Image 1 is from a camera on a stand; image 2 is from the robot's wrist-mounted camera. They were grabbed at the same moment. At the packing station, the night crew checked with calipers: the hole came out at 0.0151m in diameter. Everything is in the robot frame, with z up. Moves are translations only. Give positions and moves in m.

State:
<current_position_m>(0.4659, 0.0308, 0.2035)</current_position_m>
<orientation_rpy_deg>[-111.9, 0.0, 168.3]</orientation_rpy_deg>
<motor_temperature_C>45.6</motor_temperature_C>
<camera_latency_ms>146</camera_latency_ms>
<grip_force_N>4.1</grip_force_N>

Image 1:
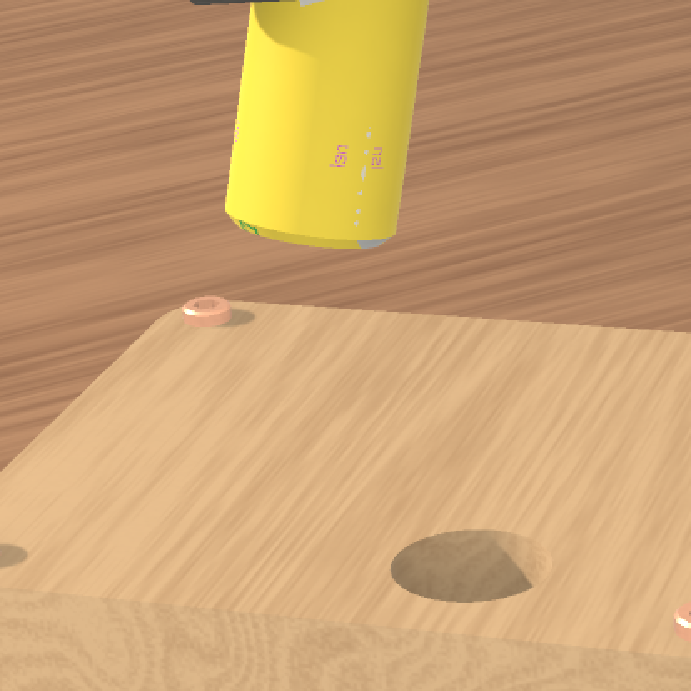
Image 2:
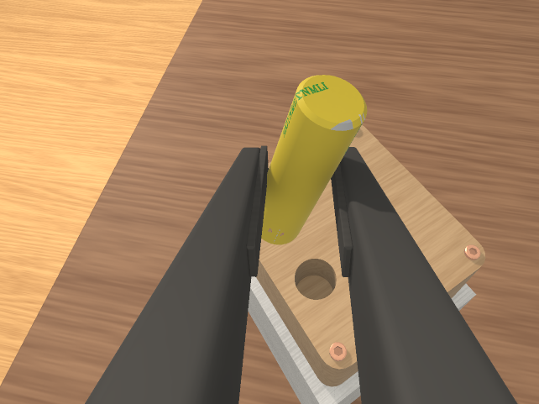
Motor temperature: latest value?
45.6 C
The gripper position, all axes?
(0.4659, 0.0308, 0.2035)
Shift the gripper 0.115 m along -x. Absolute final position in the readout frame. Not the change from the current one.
(0.3509, 0.0308, 0.2035)
